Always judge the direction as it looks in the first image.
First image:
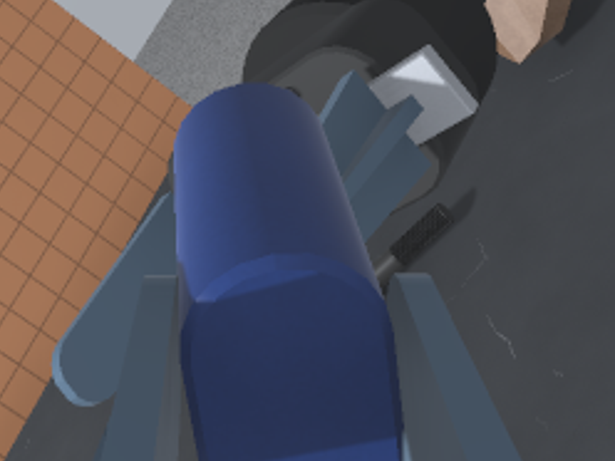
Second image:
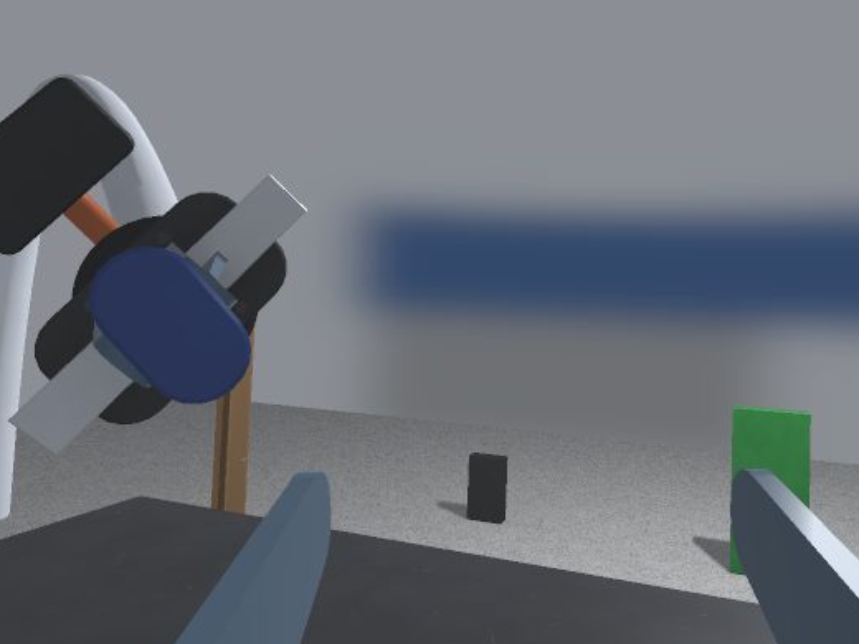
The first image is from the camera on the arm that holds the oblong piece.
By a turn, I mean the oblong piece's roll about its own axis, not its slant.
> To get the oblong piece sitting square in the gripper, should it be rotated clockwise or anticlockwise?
clockwise
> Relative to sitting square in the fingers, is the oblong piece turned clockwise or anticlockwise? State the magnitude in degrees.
anticlockwise, 7 degrees
